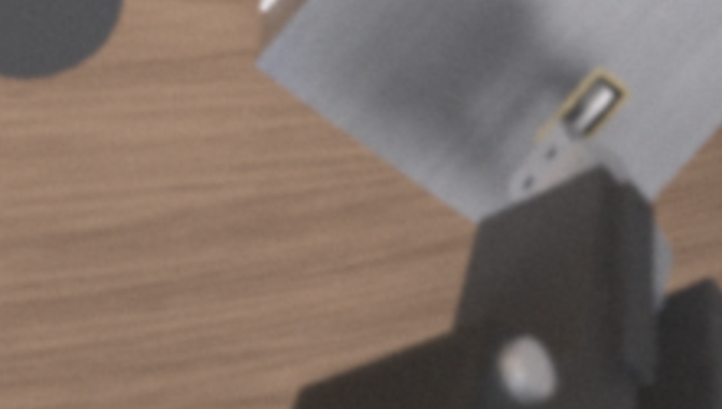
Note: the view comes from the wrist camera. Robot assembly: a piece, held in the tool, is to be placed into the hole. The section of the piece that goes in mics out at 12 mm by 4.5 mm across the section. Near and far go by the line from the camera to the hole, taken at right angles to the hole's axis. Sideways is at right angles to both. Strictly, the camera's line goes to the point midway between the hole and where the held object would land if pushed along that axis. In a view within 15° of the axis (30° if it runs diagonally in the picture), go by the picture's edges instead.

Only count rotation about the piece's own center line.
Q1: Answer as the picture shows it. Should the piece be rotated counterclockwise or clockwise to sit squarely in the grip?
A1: clockwise
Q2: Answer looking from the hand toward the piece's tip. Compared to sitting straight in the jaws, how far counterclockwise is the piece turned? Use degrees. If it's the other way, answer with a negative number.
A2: 19
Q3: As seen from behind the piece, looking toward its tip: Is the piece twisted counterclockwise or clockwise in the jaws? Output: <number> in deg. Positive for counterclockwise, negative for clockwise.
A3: 19
